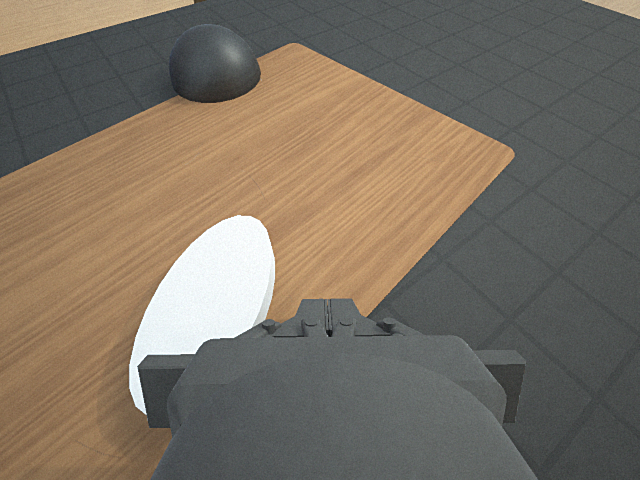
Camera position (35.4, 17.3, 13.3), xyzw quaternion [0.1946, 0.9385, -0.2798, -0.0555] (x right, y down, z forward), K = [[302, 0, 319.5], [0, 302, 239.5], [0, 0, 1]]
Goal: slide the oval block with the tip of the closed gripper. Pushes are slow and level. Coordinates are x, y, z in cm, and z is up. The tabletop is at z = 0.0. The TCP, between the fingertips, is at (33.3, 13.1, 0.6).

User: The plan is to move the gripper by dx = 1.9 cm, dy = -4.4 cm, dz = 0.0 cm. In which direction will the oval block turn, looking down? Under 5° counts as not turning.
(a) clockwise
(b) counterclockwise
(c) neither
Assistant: b
